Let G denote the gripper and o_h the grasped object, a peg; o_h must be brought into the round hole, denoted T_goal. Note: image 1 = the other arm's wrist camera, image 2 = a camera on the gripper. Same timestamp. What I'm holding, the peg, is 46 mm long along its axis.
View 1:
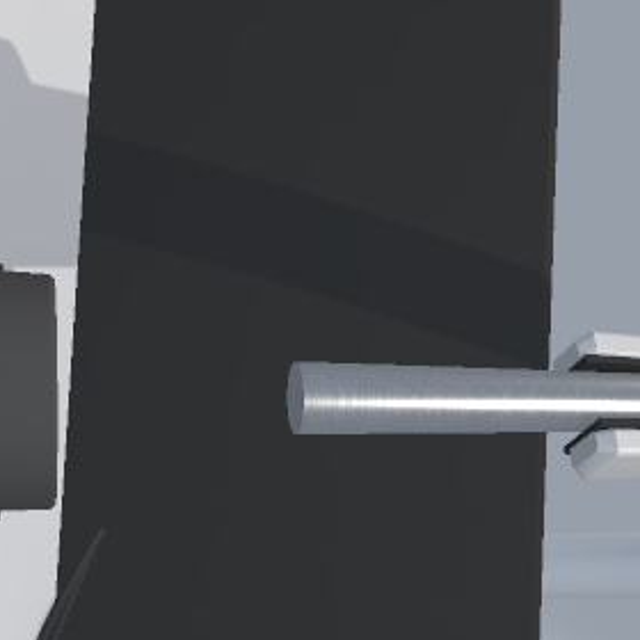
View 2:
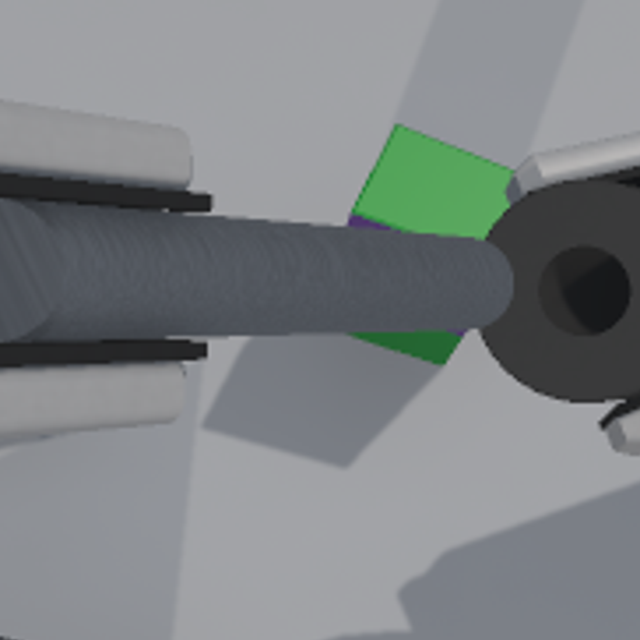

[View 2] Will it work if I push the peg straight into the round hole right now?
Yes. It's lined up and straight, so push it straight in.
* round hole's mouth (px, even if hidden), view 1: (54, 392)
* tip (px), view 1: (295, 398)
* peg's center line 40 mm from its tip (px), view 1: (610, 402)
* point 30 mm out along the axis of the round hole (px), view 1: (370, 397)
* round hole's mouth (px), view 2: (584, 291)
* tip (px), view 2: (466, 283)
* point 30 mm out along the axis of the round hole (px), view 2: (404, 285)
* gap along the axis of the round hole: 22 mm
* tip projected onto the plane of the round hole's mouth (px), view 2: (587, 287)
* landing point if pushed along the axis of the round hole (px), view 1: (54, 394)
